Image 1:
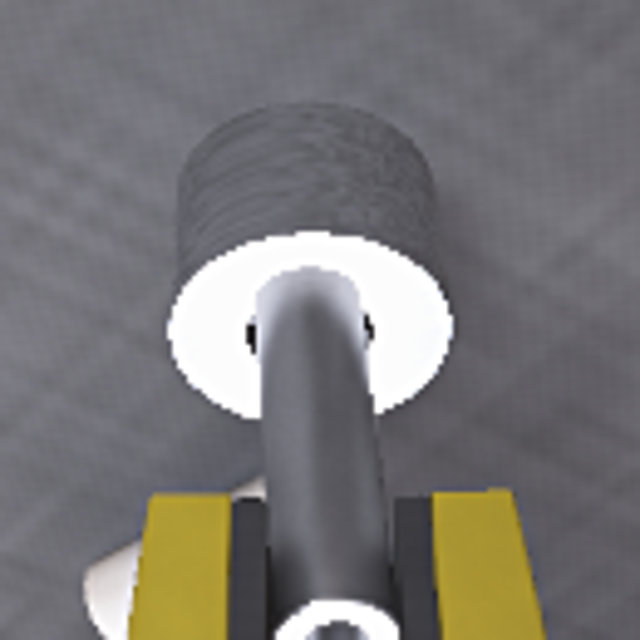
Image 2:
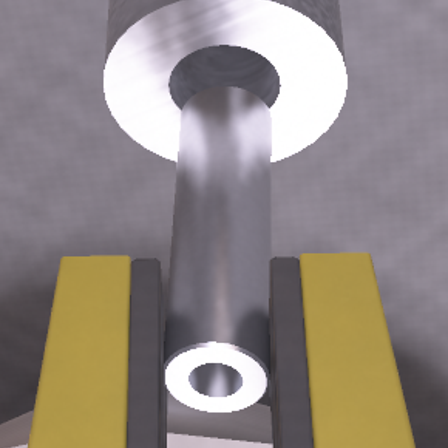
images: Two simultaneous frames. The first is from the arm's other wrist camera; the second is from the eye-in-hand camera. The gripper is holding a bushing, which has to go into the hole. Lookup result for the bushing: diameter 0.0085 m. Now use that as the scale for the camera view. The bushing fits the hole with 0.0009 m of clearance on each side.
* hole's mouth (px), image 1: [309, 334]
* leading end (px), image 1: [307, 302]
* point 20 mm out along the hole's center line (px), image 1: [317, 542]
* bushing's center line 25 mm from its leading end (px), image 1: [331, 579]
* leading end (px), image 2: [226, 120]
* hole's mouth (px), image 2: [224, 85]
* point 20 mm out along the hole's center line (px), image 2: [227, 258]
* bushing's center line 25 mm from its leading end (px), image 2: [217, 334]
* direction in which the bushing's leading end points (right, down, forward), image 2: [0.09, -0.59, 0.80]
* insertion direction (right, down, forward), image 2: [0.05, -0.62, 0.78]
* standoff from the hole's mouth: 0 mm
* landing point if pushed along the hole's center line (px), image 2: [226, 117]
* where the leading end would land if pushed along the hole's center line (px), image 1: [307, 299]
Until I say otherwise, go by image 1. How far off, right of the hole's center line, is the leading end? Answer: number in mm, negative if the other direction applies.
0
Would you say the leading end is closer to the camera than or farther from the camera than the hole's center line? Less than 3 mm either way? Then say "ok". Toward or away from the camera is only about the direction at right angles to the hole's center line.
closer
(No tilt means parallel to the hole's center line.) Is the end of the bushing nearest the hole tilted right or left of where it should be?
left
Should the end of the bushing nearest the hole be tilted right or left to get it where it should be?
right
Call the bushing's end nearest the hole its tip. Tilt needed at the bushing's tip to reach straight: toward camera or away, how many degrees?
Away, 2.5°
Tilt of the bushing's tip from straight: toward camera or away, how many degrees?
Toward, 2.5°
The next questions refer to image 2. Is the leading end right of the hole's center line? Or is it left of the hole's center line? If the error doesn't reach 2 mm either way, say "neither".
neither
